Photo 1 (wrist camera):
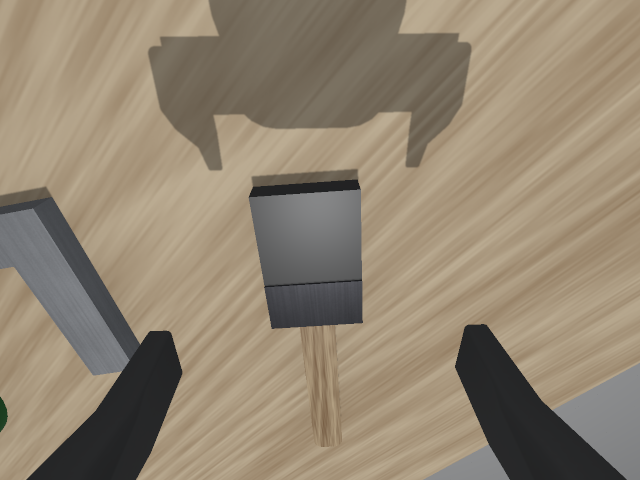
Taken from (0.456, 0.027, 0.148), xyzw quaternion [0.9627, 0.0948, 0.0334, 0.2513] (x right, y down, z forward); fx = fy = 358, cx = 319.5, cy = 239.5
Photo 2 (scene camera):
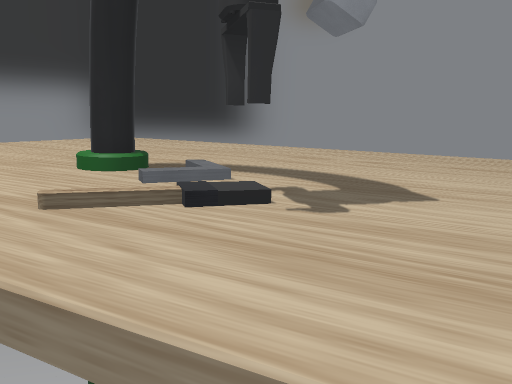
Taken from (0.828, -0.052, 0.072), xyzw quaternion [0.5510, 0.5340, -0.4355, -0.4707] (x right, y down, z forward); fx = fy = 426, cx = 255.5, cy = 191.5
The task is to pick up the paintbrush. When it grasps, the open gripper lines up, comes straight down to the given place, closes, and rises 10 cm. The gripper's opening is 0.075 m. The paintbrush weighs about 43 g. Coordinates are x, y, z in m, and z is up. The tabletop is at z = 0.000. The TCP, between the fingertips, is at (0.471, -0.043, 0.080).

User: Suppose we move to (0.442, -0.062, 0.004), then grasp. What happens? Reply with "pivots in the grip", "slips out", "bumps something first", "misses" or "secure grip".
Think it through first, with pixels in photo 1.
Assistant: Open fingertips: (165, 249) and (326, 246)
Their height above the table: 0.004 m
Way in: a finger hits the paintbrush at (328, 239).
Answer: bumps something first

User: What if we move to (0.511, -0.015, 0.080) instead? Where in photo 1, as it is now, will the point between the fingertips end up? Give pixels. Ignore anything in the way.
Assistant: (503, 289)

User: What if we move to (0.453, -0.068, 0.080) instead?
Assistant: (240, 401)
